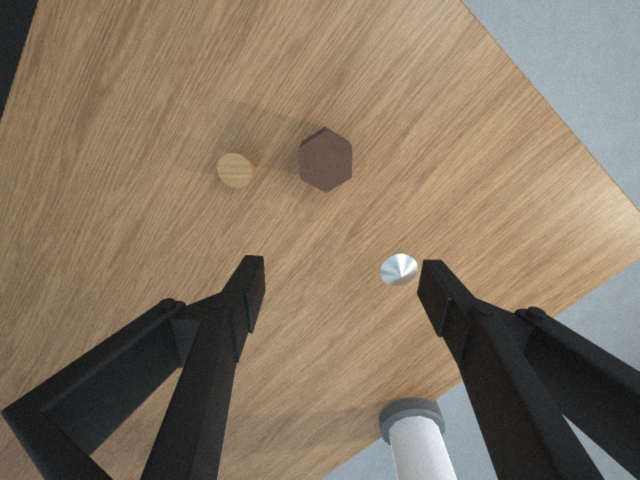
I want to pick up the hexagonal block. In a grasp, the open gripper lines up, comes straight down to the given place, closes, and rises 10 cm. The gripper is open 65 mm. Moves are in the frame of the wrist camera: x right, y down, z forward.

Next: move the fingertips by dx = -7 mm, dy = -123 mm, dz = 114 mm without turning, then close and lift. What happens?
The fingers miss it, and close on air.
